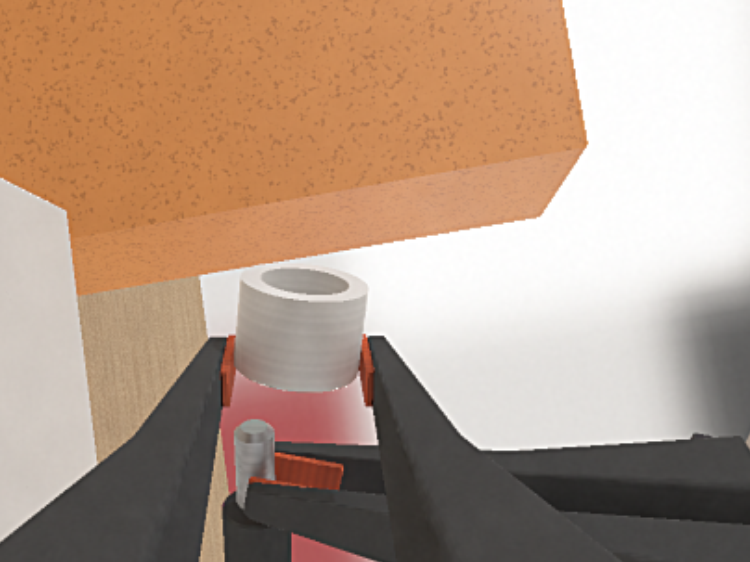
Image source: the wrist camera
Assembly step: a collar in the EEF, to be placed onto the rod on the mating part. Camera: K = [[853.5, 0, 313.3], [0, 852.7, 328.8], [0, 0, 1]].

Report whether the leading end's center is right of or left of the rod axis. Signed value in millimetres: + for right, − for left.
+9.6

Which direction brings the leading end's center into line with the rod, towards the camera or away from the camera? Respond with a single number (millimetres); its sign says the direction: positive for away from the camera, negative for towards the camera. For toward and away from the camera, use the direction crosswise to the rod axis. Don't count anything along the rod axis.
+3.9

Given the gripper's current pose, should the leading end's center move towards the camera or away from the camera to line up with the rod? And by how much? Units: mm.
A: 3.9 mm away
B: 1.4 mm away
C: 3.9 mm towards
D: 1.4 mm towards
A

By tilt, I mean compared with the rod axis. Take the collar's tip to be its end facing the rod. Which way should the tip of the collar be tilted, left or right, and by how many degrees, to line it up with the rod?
Right, 6 degrees

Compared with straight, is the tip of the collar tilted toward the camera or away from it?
The tip is tilted 7° toward the camera.

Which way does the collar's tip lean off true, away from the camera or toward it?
Toward

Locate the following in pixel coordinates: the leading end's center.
(295, 367)

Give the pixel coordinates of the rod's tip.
(253, 426)

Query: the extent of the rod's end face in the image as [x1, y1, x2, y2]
[240, 419, 267, 433]

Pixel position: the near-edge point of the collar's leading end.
(298, 392)

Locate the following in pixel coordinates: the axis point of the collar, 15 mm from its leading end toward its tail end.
(302, 301)

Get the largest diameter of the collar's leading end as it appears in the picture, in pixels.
124 px

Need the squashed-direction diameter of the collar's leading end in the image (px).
47 px

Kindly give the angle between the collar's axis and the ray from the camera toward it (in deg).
68 deg

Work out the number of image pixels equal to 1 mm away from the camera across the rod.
2.4

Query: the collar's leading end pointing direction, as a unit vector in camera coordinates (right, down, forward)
[-0.11, 0.94, 0.33]

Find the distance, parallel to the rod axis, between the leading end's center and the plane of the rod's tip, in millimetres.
17.5 mm

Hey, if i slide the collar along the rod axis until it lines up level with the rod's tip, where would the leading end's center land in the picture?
(296, 434)
